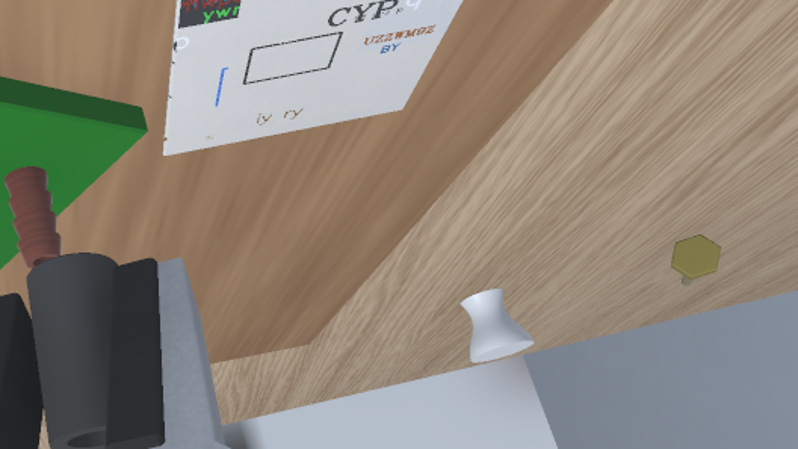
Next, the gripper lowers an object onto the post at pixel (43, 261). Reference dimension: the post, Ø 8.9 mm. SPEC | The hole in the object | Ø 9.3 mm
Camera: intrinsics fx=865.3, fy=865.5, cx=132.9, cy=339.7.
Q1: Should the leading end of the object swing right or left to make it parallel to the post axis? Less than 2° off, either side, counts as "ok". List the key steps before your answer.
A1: Leading end at (72, 272)
20 mm back along its center line: (91, 395)
If it were straight, that would be at (99, 394)
The difference has a component of 7.8 px left
At about 6.76 px/mm, that's 7.8 / 6.76 = 1.2 mm
Its back end leans asin(1.2 / 20) = 3° that way, so its leading end points right
Answer: left
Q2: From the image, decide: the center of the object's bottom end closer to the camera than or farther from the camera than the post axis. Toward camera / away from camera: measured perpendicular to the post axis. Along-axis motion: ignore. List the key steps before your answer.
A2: Leading end at (72, 272), post at (43, 261)
Gap along the axis ≈ 17.1 mm
Pushed straight on, it lands at (51, 176)
Its miss has a component of 81.1 px closer to the camera
Scale that way ≈ 2.46 px/mm
Offset = 81.1 / 2.46 = 33.0 mm
Answer: closer
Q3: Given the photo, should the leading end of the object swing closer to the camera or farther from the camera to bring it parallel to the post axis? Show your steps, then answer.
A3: If it were straight, the object would be seen about 68° from end-on
It's seen about 66° from end-on
Its back end leans 68 - 66 = 2° closer to the camera, so its leading end points farther from the camera
Answer: closer
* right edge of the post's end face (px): (60, 258)
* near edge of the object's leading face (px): (69, 252)
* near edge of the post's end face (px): (41, 254)
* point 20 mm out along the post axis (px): (63, 356)
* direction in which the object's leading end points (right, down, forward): [-0.16, -0.93, 0.33]
